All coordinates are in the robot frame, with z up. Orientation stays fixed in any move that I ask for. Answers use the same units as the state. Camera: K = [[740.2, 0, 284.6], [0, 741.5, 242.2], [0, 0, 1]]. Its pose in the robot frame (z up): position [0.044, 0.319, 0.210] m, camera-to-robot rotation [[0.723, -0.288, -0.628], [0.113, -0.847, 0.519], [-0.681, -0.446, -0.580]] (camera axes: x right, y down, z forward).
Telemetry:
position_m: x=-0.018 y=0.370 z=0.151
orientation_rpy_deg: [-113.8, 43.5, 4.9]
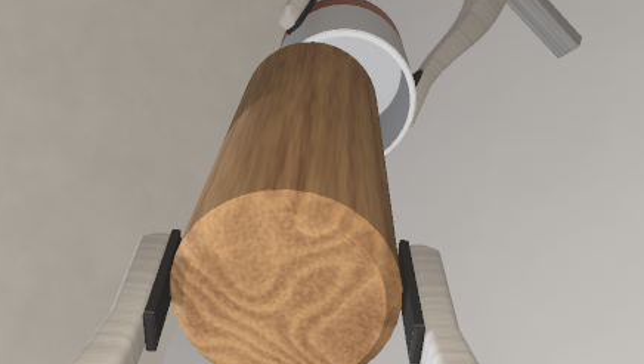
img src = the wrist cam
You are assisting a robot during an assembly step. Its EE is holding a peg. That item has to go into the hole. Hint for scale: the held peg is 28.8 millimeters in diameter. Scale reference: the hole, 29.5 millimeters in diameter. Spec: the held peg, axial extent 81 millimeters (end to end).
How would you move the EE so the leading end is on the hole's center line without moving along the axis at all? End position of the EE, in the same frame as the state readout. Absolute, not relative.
x=-0.013 y=0.370 z=0.146
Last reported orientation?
[-113.8, 43.5, 4.9]
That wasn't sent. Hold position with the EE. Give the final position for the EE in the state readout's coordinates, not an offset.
x=-0.018 y=0.370 z=0.151
